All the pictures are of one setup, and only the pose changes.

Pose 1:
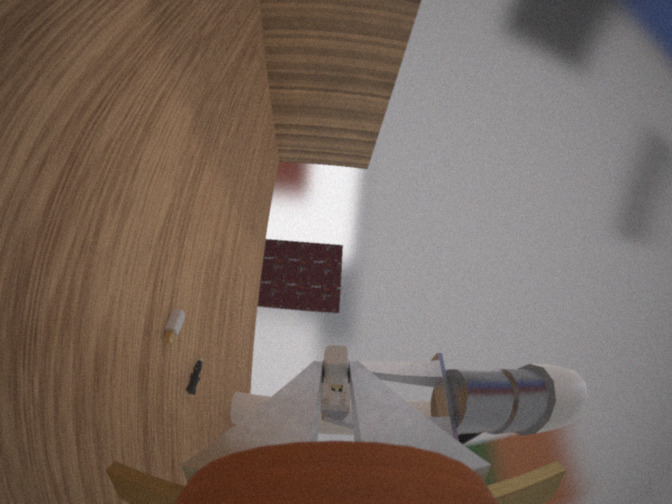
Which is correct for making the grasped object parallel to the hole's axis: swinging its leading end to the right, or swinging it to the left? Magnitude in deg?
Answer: Right, 1 deg
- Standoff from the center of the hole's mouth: 0.98 cm

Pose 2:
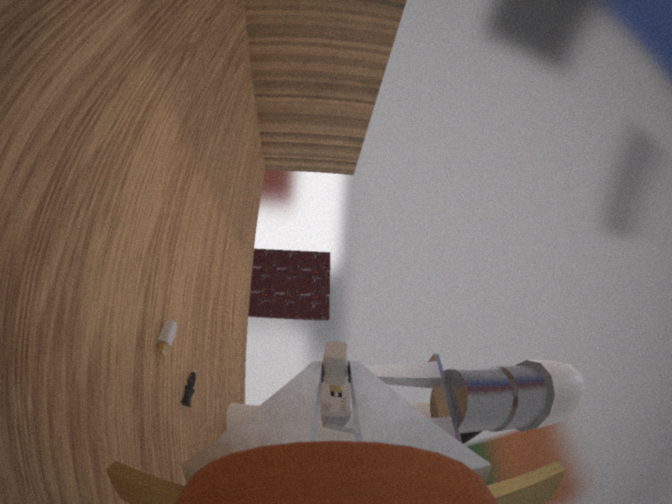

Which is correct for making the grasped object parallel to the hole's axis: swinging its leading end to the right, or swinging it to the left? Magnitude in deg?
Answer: 0 deg
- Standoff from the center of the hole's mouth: 1.03 cm

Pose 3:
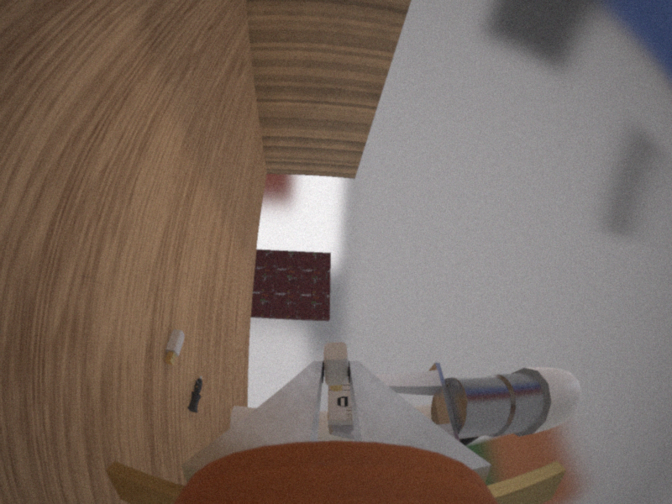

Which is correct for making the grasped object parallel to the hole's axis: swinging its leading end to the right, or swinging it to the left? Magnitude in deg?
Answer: 0 deg
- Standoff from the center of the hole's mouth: 2.32 cm

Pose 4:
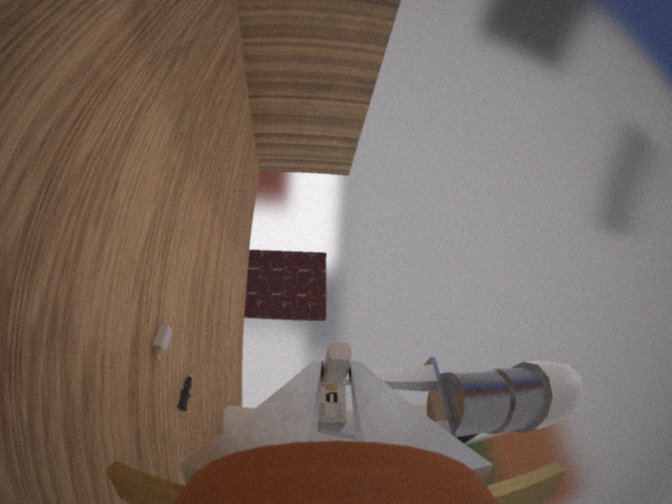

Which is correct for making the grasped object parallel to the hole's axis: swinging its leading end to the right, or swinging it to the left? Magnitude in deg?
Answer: Right, 8 deg
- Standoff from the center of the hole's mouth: 1.12 cm

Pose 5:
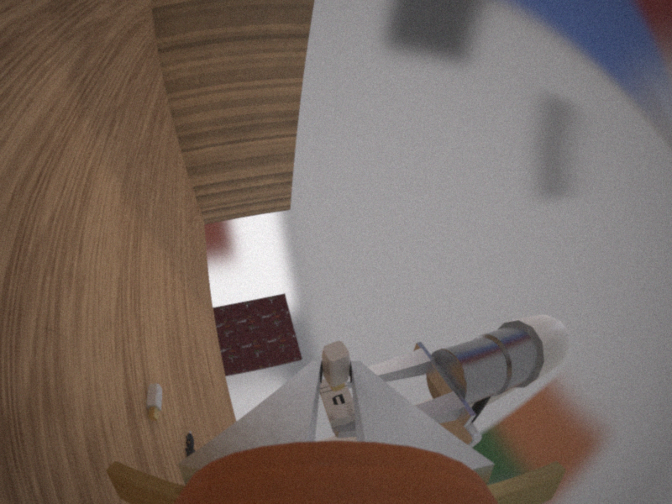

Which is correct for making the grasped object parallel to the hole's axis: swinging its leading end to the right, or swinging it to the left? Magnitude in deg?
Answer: Right, 6 deg
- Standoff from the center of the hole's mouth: 1.45 cm
